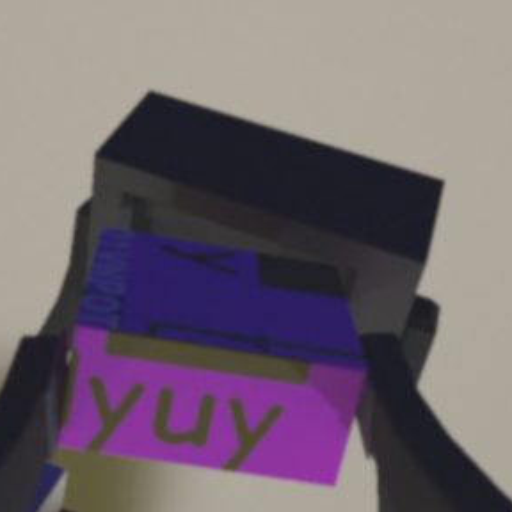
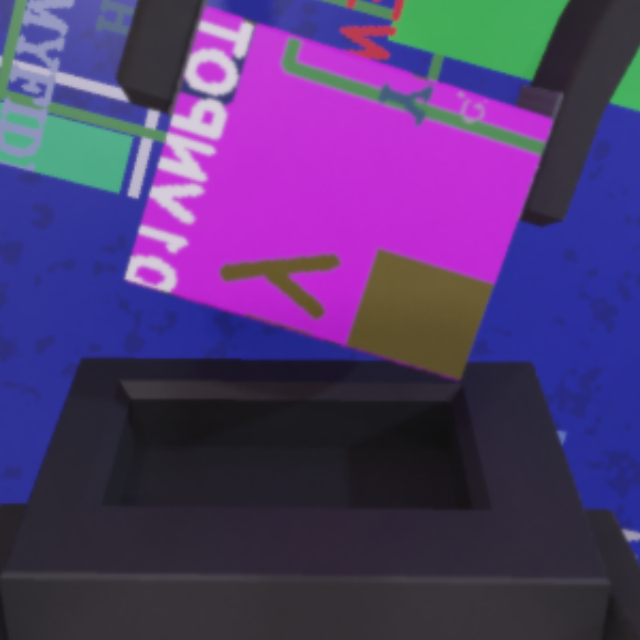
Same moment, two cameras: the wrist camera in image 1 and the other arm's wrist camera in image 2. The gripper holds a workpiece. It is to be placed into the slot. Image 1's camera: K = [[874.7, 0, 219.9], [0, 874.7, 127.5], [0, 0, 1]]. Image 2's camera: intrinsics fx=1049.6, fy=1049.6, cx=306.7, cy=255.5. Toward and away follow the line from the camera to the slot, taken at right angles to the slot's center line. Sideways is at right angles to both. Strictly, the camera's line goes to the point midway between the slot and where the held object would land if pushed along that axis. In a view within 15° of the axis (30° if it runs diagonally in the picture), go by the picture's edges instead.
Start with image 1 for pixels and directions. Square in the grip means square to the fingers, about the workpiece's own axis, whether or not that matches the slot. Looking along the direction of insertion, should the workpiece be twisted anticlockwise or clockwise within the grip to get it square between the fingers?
anticlockwise
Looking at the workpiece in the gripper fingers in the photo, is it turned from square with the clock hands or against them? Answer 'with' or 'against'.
with
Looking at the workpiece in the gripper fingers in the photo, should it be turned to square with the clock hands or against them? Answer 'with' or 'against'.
against
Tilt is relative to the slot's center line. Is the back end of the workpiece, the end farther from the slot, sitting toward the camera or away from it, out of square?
Toward the camera
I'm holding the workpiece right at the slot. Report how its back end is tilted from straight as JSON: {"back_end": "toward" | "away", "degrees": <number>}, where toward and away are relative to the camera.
{"back_end": "toward", "degrees": 19.6}
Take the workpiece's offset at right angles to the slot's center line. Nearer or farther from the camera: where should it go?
farther
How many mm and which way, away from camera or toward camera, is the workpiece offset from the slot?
8.9 mm toward the camera.
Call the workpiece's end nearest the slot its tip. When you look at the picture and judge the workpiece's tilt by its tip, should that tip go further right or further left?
The tip should go further right.
